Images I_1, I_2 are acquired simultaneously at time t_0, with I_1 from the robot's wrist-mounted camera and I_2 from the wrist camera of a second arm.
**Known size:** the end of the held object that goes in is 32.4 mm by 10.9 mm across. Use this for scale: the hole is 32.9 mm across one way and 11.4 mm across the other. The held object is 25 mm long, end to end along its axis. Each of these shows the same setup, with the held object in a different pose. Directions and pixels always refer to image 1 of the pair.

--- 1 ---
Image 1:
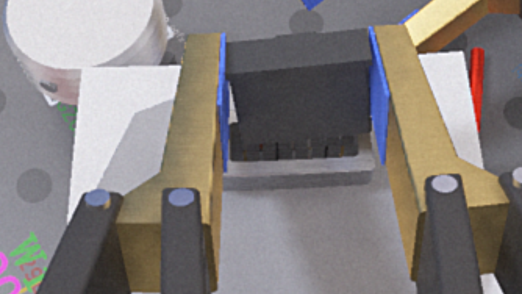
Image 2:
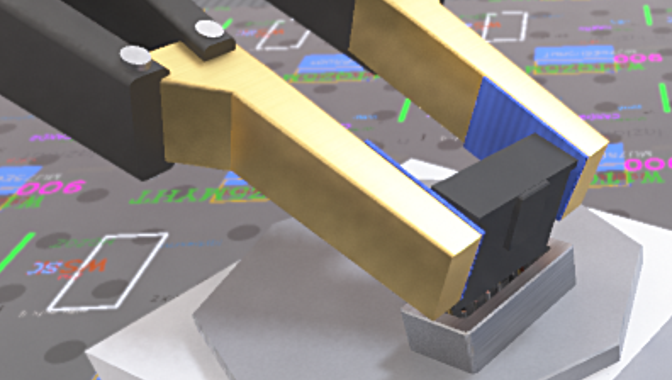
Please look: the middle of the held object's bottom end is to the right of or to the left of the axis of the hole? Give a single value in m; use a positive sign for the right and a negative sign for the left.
0.0031

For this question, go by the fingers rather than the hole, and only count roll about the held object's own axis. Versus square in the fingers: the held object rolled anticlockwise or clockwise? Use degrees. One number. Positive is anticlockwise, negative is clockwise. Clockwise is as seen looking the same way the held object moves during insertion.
-1

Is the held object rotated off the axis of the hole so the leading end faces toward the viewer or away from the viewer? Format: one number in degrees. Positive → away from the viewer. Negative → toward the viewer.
-19

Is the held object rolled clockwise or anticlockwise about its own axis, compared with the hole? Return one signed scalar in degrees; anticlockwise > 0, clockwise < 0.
0

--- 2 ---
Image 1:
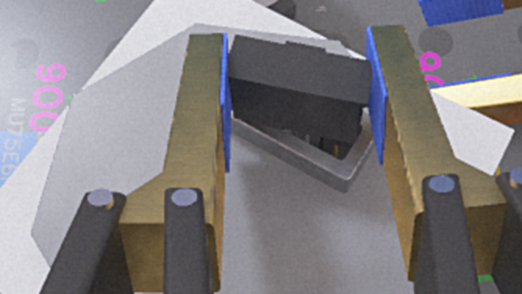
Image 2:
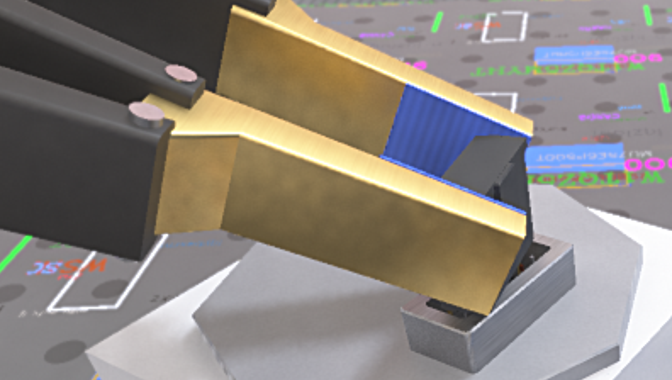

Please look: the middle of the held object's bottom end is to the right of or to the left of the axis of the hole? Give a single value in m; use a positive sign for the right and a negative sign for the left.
0.0000

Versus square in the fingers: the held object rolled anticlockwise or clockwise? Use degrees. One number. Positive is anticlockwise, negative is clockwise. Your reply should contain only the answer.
-16

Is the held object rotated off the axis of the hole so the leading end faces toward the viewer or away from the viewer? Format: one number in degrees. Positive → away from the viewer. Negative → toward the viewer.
0

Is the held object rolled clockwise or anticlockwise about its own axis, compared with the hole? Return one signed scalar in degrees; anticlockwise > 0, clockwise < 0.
18

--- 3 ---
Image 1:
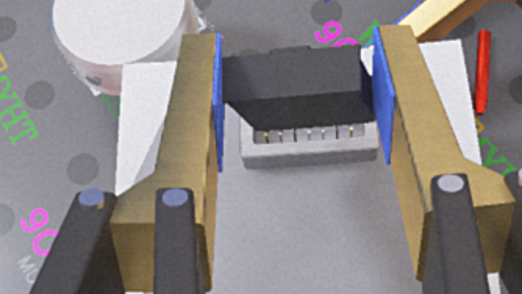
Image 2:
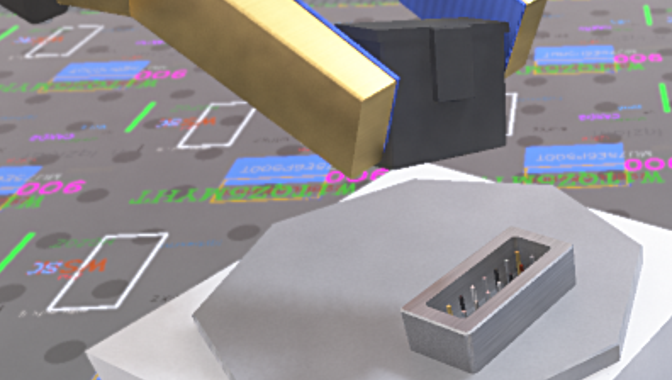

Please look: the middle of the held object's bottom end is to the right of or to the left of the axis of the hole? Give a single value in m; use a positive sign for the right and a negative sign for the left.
0.0021

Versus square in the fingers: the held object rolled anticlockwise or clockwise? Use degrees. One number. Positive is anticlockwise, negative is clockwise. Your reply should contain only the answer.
-4

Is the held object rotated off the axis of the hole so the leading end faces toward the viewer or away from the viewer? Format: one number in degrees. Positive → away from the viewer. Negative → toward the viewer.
3

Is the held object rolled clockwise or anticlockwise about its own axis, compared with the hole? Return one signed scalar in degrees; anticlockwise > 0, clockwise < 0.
-5

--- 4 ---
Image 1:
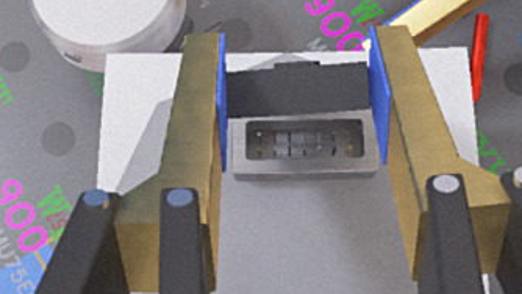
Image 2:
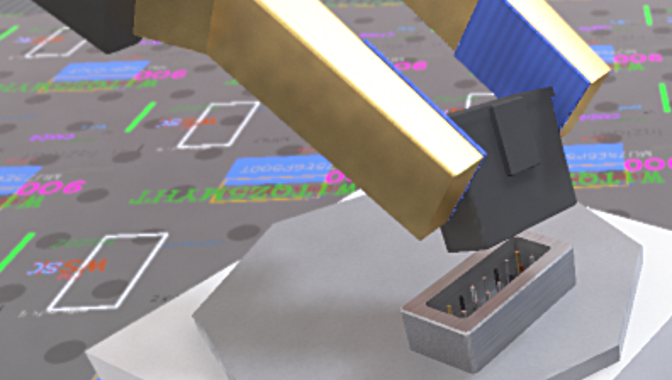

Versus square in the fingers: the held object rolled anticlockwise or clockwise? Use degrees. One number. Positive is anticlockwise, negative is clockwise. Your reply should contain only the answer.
2

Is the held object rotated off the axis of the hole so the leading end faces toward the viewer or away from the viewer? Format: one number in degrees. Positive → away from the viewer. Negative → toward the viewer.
20

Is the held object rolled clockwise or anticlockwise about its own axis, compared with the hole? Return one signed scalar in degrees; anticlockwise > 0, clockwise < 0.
2

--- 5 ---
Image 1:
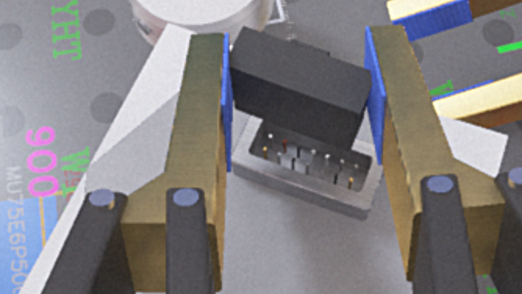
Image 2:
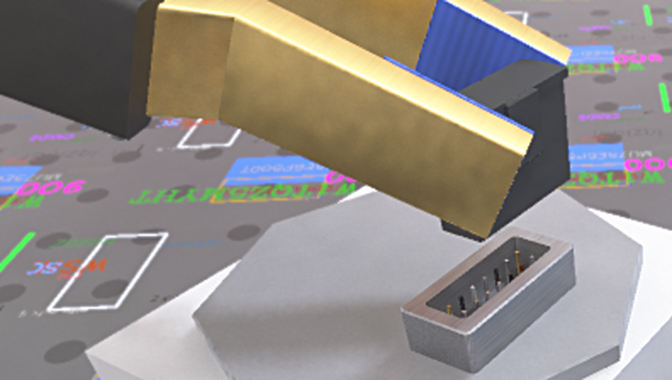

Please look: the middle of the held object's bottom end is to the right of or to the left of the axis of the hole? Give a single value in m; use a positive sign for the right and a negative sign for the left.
-0.0037

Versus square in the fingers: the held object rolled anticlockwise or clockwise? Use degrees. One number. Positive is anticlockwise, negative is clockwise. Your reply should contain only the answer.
-25

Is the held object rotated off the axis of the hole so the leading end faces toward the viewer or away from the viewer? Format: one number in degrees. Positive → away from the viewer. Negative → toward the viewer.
0

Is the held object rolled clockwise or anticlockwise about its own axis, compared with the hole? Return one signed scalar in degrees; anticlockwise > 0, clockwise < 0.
-1
